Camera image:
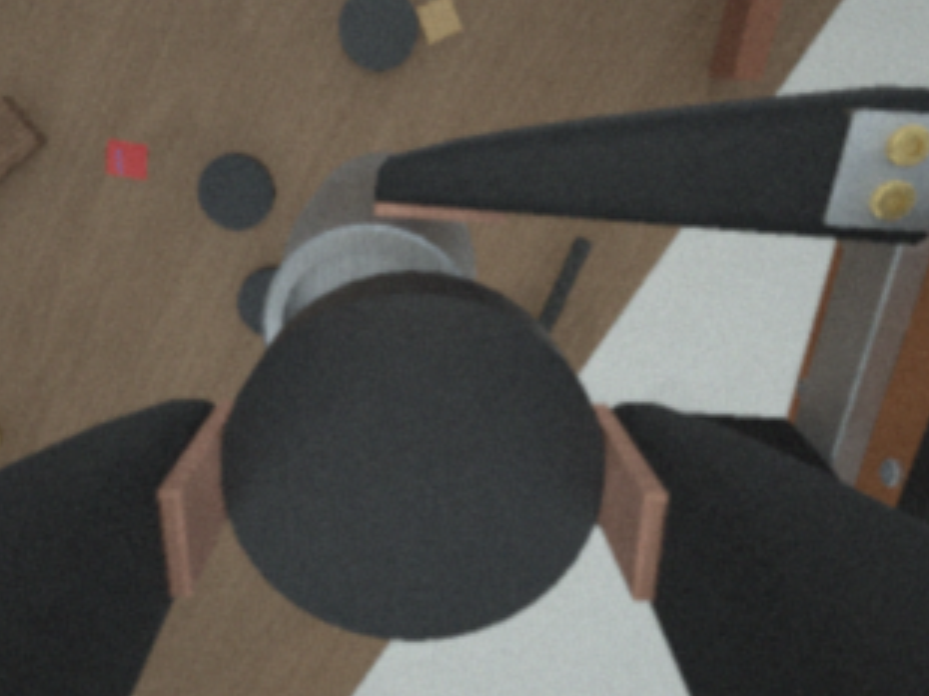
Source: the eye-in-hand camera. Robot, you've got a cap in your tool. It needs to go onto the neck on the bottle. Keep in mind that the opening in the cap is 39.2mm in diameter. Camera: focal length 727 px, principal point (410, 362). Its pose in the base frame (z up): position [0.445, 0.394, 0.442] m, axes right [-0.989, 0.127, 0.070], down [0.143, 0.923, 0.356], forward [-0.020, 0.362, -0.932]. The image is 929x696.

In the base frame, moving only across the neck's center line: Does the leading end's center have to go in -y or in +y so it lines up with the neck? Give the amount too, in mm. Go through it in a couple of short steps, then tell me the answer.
Move right ≈ -7.6 mm, along [-0.98, 0.21, 0.07]
Move away from the camera ≈ 1.0 mm, along [0.21, 0.98, -0.03]
y: -7.6 × 0.21 + 1.0 × 0.98 = -0.6 mm
Final answer: -y, 0.6 mm
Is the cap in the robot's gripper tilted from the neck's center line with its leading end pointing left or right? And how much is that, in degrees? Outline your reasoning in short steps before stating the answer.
Leading end at (412, 436)
10 mm back along its center line: (412, 472)
If it were straight, that would be at (412, 477)
The difference has a component of 0.8 px left
At about 8.72 px/mm, that's 0.8 / 8.72 = 0.1 mm
Its rear end leans asin(0.1 / 10) = 1° that way, so its leading end points right
Final answer: Right, 1°
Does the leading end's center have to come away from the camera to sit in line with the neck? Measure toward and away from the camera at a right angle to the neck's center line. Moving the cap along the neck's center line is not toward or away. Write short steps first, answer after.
Leading end at (412, 436), neck at (369, 333)
Gap along the axis ≈ 39.5 mm
Pushed straight on, it lands at (412, 331)
Its miss has a component of 5.4 px toward the camera
Scale that way ≈ 5.3 px/mm
Offset = 5.4 / 5.3 = 1.0 mm
Final answer: Yes
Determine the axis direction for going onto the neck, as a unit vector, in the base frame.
[-0.08, -0.01, -1.00]
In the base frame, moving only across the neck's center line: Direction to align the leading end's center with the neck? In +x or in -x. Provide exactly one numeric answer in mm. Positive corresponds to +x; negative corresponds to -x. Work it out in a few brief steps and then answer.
Move right ≈ -7.6 mm, along [-0.98, 0.21, 0.07]
Move away from the camera ≈ 1.0 mm, along [0.21, 0.98, -0.03]
x: -7.6 × -0.98 + 1.0 × 0.21 = 7.7 mm
Final answer: 7.7
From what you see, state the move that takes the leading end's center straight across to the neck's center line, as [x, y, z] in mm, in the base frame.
[7.6, -0.6, -0.6]
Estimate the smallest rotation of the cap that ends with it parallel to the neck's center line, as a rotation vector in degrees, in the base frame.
[-4, 0, 0]
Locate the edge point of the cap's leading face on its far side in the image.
(399, 579)
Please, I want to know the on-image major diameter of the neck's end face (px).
208 px
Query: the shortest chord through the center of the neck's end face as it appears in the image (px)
194 px
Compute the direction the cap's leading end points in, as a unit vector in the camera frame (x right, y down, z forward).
[0.01, -0.32, 0.95]
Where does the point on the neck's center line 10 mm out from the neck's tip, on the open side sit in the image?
(366, 353)
